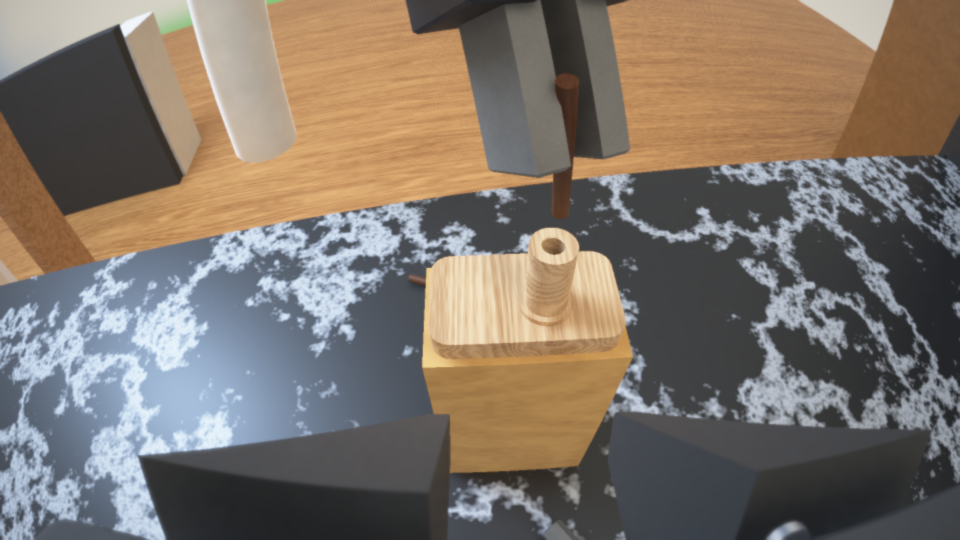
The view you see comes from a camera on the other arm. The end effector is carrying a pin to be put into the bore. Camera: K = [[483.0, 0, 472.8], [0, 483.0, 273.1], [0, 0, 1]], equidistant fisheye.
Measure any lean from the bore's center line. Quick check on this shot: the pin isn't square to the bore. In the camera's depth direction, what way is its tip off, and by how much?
Away from the camera, 14°

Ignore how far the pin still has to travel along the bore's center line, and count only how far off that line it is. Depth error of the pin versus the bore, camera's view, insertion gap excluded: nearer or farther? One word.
farther

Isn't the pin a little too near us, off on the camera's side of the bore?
No

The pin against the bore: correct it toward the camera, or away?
toward the camera

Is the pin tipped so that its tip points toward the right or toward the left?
Its tip points toward the right.

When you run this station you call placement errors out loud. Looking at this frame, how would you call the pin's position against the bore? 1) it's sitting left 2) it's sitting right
2
